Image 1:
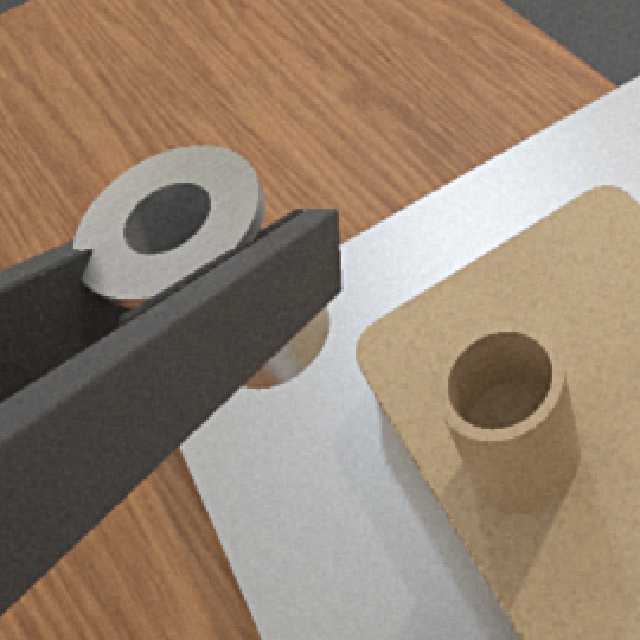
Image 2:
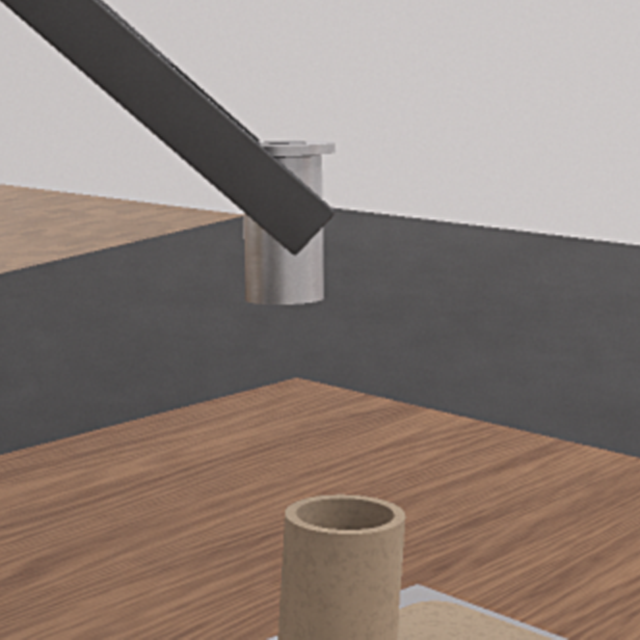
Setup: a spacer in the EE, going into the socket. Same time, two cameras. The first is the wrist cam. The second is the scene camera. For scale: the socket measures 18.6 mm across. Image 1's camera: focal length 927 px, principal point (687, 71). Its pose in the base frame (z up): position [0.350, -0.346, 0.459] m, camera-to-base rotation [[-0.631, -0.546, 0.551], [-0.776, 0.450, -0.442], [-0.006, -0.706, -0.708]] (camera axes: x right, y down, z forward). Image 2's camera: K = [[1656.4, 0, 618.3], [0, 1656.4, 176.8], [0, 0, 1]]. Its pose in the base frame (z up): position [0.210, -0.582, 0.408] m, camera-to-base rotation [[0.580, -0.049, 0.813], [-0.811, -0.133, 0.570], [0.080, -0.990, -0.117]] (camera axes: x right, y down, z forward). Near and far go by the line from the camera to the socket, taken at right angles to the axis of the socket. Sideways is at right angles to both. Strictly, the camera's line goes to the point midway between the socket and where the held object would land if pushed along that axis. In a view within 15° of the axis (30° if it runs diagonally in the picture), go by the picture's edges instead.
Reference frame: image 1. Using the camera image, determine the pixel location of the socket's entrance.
(500, 378)

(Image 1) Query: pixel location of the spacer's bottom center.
(275, 336)

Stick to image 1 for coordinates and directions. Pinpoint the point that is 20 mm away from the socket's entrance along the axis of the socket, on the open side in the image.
(482, 320)

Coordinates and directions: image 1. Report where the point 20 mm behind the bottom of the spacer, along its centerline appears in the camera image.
(211, 265)

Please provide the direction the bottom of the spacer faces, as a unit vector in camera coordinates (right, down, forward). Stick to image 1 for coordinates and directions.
[0.07, 0.66, 0.75]

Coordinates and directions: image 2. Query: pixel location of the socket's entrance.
(345, 513)

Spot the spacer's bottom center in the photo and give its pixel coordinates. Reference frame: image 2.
(284, 298)

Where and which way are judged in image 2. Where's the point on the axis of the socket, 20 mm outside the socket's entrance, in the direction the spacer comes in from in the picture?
(352, 411)

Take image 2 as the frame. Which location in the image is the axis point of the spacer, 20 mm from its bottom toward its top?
(283, 199)

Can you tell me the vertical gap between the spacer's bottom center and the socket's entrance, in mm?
36.1

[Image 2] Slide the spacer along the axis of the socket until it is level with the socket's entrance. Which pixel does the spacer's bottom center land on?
(274, 473)

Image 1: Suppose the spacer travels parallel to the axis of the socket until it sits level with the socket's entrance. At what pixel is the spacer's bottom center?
(343, 443)

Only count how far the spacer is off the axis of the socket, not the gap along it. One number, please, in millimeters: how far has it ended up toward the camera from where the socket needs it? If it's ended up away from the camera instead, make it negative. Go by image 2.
-23.6 mm

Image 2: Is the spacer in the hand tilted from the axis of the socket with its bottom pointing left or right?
Right

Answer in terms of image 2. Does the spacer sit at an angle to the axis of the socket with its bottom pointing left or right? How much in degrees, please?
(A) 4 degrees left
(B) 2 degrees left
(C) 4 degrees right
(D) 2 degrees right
C

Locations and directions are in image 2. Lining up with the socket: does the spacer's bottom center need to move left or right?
Right

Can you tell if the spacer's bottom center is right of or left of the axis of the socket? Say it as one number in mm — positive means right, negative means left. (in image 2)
-14.1

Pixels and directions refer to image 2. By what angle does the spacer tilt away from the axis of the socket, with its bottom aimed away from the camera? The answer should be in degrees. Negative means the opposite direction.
-3

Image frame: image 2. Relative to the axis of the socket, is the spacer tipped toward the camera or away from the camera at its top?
Away

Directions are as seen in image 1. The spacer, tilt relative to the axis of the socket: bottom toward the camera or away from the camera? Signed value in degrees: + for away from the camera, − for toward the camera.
1

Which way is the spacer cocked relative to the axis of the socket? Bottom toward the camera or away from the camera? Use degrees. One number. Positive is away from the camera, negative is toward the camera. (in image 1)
1
